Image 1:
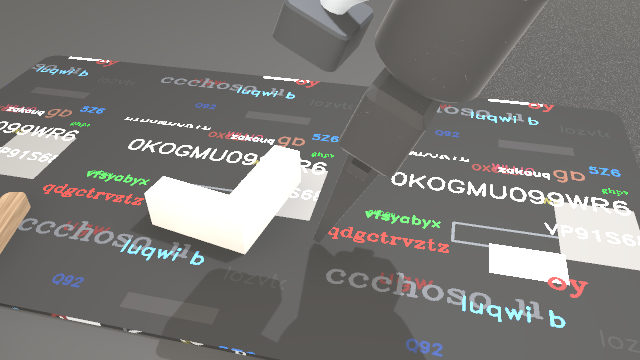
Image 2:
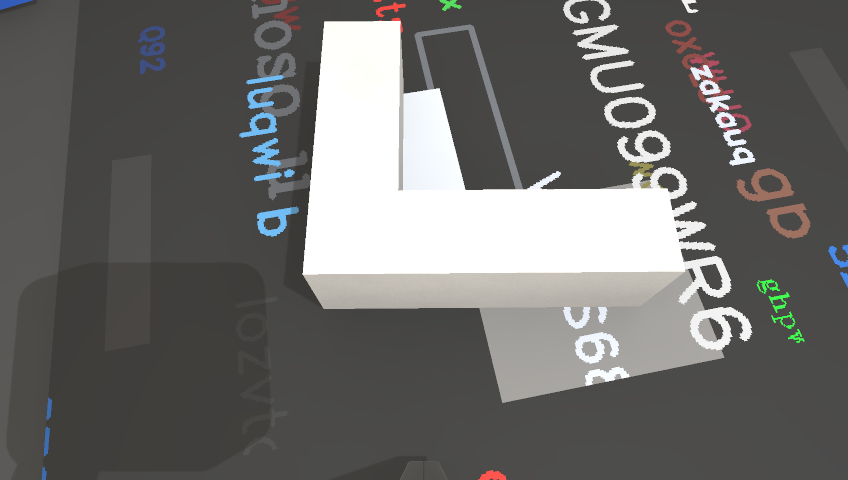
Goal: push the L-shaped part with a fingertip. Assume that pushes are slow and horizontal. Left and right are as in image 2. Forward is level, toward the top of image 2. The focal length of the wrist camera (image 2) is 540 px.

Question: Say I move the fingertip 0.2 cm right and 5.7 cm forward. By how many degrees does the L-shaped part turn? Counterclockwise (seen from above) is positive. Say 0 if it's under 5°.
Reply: 0

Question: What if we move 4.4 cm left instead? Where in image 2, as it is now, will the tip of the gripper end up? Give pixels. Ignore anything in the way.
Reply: (245, 469)
